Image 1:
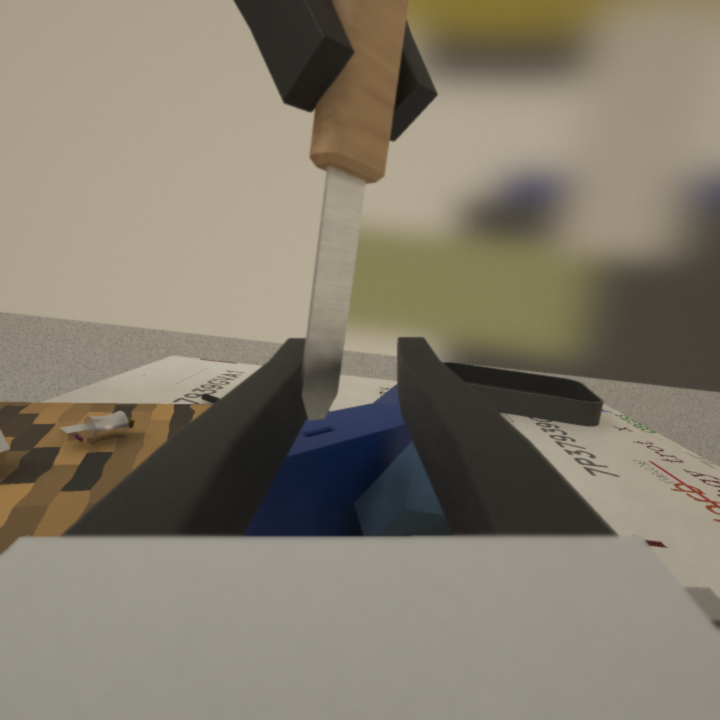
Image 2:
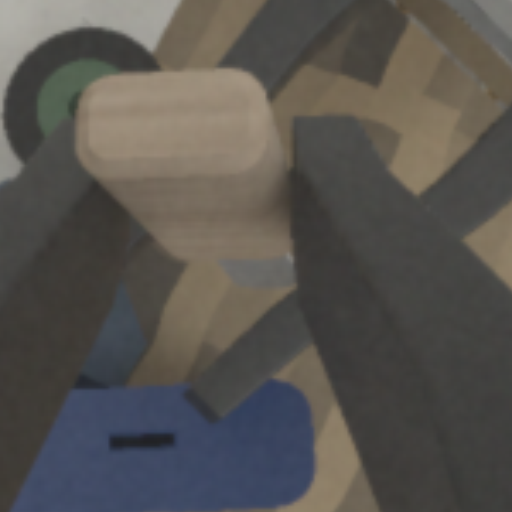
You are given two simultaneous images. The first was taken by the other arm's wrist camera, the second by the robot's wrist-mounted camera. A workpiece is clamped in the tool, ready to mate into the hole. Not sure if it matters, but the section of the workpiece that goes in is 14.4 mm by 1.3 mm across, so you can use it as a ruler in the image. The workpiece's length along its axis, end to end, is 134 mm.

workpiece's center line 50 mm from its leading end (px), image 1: (336, 254)
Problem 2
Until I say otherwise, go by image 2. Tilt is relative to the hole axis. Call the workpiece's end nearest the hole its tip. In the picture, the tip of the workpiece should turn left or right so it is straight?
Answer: left
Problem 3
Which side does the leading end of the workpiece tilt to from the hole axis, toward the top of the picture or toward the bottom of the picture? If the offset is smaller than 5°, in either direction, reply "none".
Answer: none
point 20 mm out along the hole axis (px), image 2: (128, 438)
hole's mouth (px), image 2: (141, 440)
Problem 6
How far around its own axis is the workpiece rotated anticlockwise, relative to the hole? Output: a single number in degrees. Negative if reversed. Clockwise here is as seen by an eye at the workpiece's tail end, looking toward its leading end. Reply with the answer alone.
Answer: -3
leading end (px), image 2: (271, 286)
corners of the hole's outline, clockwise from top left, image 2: (108, 435), (173, 432), (174, 445), (109, 448)
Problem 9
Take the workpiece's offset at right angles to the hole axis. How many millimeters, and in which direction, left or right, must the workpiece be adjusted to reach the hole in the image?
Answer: 33.2 mm, left
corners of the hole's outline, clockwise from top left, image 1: (302, 433), (331, 426), (336, 429), (307, 436)
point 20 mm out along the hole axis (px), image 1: (324, 385)
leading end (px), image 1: (315, 419)
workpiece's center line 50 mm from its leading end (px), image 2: (247, 248)
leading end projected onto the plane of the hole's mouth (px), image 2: (273, 300)
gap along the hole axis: 20.6 mm
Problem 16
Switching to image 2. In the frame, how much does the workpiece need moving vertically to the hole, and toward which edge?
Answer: 35.3 mm, toward the bottom edge
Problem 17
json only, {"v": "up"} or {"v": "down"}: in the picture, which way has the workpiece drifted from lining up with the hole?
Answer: {"v": "up"}
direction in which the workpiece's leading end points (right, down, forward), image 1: [-0.14, 0.98, 0.12]
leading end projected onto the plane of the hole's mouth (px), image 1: (310, 482)
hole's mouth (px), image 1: (319, 431)
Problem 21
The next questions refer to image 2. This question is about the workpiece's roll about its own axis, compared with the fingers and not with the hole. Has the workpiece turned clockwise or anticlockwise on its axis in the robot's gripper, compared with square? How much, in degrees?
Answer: 0°
